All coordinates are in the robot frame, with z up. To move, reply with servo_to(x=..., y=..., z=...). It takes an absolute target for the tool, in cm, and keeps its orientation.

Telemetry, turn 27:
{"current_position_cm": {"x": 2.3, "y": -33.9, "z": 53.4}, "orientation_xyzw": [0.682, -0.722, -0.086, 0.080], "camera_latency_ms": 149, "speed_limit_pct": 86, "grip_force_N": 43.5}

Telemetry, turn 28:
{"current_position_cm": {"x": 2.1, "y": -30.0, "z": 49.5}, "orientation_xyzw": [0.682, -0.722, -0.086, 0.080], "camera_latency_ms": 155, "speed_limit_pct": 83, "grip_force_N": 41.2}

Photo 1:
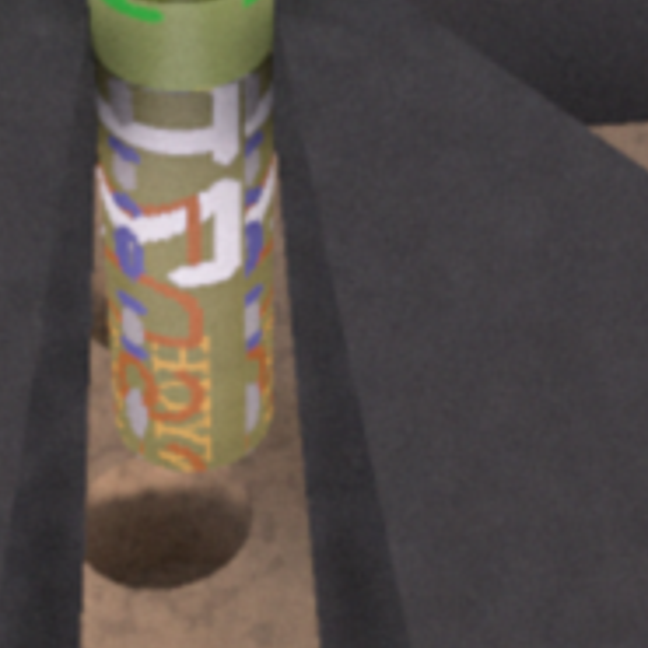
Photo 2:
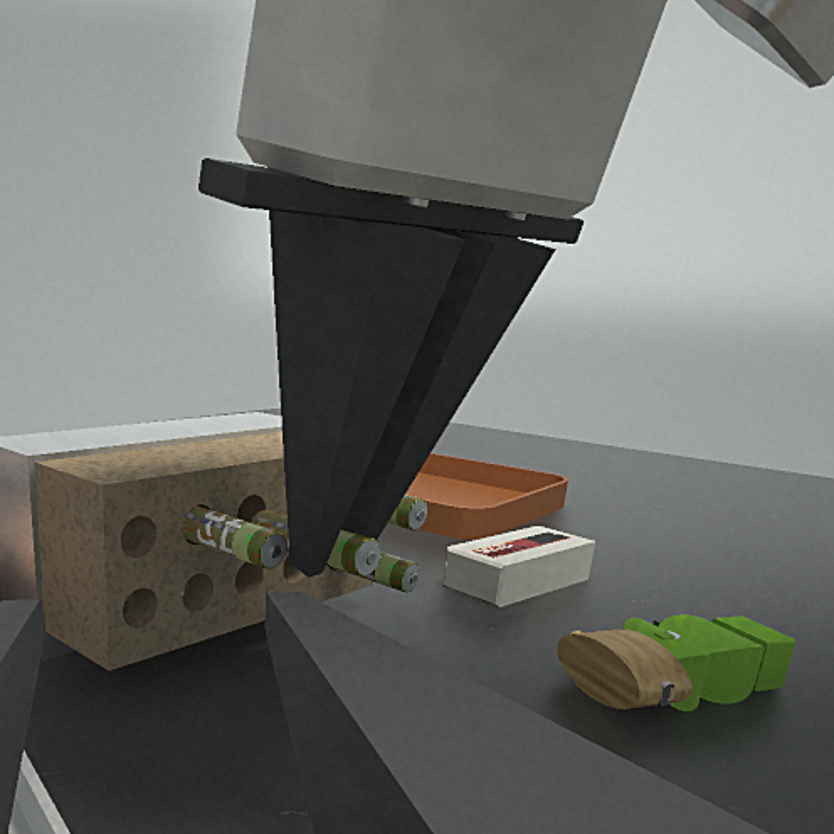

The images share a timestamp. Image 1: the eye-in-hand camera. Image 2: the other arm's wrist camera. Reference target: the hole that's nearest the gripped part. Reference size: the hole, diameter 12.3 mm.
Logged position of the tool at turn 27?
{"x": 2.3, "y": -33.9, "z": 53.4}

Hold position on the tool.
servo_to(x=2.1, y=-30.0, z=49.5)
